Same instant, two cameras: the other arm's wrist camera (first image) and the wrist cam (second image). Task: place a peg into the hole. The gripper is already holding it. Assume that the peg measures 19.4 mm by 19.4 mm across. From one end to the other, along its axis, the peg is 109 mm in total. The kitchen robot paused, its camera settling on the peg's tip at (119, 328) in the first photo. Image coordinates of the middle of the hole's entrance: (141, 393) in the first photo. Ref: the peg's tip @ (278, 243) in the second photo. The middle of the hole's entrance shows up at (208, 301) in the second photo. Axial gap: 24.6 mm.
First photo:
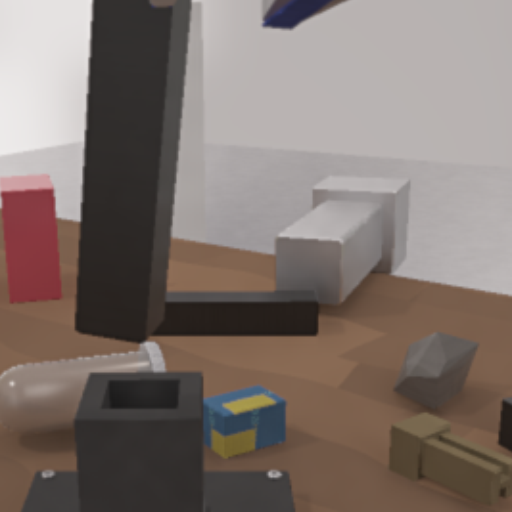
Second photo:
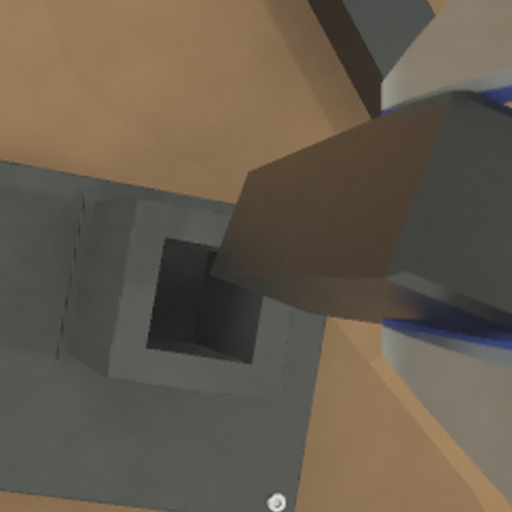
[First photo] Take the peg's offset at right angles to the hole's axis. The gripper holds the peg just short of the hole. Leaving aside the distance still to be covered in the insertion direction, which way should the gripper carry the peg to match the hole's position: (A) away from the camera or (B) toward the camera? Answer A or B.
A
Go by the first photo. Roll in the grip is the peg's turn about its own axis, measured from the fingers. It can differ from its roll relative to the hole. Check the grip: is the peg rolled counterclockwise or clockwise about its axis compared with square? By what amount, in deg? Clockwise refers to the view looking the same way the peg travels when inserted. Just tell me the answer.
clockwise, 21°
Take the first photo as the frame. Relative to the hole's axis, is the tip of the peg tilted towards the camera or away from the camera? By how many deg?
away, 2°
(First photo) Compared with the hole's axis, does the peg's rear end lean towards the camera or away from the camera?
towards
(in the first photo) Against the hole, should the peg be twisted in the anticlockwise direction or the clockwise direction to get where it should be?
anticlockwise
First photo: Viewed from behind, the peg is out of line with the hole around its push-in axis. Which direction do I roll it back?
Counterclockwise
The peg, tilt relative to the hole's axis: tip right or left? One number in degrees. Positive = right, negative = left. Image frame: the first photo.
-6
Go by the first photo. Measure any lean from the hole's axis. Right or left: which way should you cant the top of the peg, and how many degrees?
Left, 6 degrees
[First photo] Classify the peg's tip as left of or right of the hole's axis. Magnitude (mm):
left, 5 mm
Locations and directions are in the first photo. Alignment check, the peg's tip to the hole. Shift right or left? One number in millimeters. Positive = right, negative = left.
5
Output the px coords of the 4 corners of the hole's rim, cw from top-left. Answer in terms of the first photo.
(108, 379), (180, 379), (177, 408), (100, 408)
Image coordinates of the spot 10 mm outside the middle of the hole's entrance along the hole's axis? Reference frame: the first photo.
(140, 361)
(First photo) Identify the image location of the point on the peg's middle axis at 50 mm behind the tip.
(133, 143)
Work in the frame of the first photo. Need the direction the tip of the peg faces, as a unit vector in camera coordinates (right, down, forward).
[-0.07, 0.93, 0.35]
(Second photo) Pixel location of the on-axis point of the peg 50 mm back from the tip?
(352, 235)
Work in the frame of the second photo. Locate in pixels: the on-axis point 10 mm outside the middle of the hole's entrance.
(222, 304)
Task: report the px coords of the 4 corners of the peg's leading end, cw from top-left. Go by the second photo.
(251, 180), (338, 215), (305, 305), (217, 270)
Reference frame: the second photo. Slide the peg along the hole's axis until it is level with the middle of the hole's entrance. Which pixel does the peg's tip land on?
(239, 241)
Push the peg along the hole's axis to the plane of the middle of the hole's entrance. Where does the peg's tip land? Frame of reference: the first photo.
(123, 411)
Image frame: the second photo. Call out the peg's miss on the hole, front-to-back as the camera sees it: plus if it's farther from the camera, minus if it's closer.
+4 mm
